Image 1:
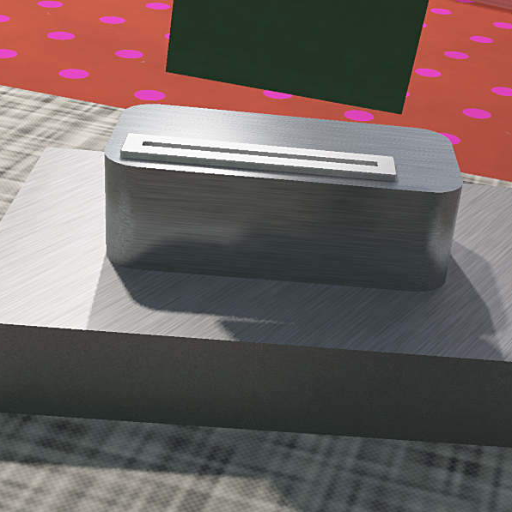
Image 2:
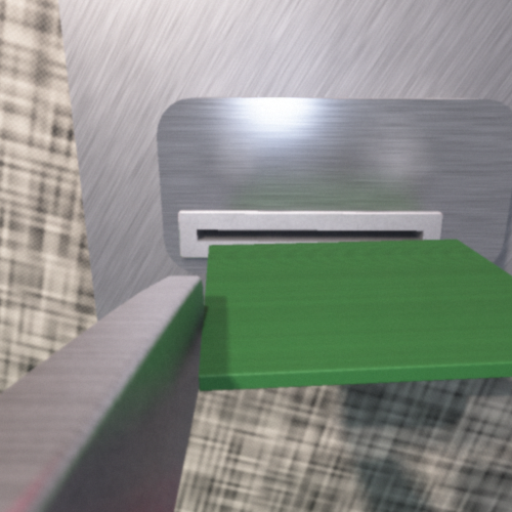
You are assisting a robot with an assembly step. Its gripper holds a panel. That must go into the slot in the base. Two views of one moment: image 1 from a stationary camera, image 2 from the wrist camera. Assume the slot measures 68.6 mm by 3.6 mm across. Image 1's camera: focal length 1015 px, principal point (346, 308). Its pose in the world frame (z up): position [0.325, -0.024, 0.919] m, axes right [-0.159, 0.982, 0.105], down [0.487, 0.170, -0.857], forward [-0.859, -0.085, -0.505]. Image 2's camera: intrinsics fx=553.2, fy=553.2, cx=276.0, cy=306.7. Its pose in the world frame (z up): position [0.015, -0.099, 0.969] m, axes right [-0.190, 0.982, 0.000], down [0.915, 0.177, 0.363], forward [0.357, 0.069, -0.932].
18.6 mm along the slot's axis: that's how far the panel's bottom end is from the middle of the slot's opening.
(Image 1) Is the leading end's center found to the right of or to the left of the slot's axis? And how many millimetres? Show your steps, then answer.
Leading end at (285, 92), slot at (261, 153)
Gap along the axis ≈ 18.6 mm
Pushed straight in, it lands at (280, 153)
Its miss has a component of 19.4 px to the right
Scale that way ≈ 3.43 px/mm
Offset = 19.4 / 3.43 = 5.7 mm
So: right, 5.7 mm
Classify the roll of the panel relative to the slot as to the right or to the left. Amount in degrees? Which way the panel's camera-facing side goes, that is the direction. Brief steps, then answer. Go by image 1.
Across its leading end, its midline runs from (166, 70) to (400, 113)
Matched to the slot, that would run from (166, 70) to (400, 113)
So it's rolled about 0°
So: 0 degrees
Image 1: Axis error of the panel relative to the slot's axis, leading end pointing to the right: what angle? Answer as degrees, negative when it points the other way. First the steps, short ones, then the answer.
Leading end at (285, 92)
20 mm back along its center line: (297, 23)
If it were straight, that would be at (290, 22)
The difference has a component of 6.7 px to the right
At about 3.65 px/mm, that's 6.7 / 3.65 = 1.8 mm
Its tail end leans asin(1.8 / 20) = 5° that way, so its leading end points to the left
So: -5
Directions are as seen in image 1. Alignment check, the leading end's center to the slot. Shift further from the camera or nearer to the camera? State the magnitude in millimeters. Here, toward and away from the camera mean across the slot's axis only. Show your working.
Image 1: leading end at (285, 92), slot at (261, 153)
Image 2: leading end at (334, 246), slot at (310, 235)
Let g be the gap along the axis, d the offset away from image 1's camera, and s the offset to the right in image 1
s ≈ 5.7 mm
In image 1 it looks 17.8 mm out along the axis: 0.93 g + 0.38 d = 17.8
In image 2 it looks 4.4 mm out along the axis: 0.25 g - 0.94 d + 0.23 s = 4.4
Solving: g = 18.5 mm, d = 1.6 mm
So: nearer, 1.6 mm
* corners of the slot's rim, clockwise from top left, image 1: (143, 140), (377, 161), (378, 166), (141, 145)
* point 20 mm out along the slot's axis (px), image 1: (265, 87)
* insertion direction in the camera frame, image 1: [-0.10, 0.86, 0.51]
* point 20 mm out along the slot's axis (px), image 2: (314, 253)
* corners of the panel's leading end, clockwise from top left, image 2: (209, 244), (455, 238), (454, 248), (210, 254)
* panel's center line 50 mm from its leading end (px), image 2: (385, 319)
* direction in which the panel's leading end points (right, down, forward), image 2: [-0.09, -0.38, 0.92]
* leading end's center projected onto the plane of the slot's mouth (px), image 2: (328, 230)
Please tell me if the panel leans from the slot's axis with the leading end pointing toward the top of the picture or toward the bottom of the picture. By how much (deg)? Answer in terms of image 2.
up, 1 degree
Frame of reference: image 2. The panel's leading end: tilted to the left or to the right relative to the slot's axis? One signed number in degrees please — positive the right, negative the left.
-5
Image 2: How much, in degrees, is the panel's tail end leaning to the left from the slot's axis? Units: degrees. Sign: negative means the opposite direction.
-5
